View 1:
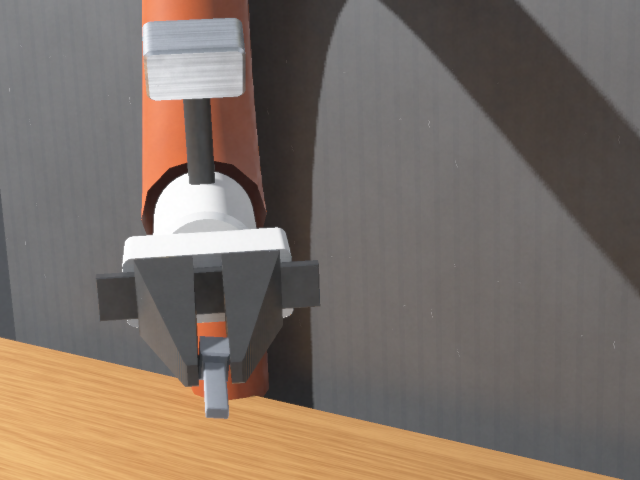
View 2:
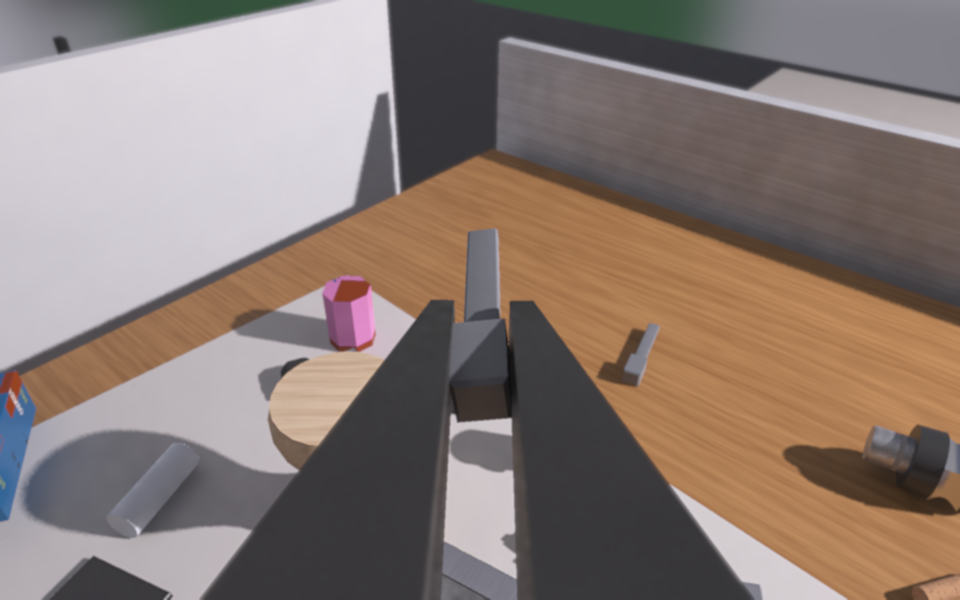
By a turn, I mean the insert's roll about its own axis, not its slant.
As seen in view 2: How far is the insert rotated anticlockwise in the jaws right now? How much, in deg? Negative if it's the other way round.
7.6
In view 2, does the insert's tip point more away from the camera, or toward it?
Away
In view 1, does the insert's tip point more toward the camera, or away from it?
Toward
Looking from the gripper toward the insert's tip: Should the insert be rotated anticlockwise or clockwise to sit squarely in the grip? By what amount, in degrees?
Clockwise, 7.6°
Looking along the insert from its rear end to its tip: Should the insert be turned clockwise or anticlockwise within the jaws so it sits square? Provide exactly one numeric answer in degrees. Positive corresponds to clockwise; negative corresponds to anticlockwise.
7.6
